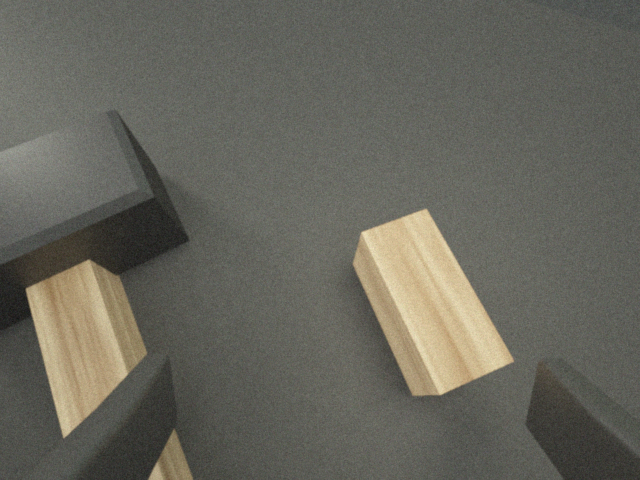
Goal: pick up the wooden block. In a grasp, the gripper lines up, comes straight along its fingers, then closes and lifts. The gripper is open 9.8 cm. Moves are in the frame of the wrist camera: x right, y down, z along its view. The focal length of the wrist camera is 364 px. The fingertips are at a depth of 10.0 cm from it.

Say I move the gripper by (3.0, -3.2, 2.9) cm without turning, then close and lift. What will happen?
It's held firmly, and lifts cleanly.
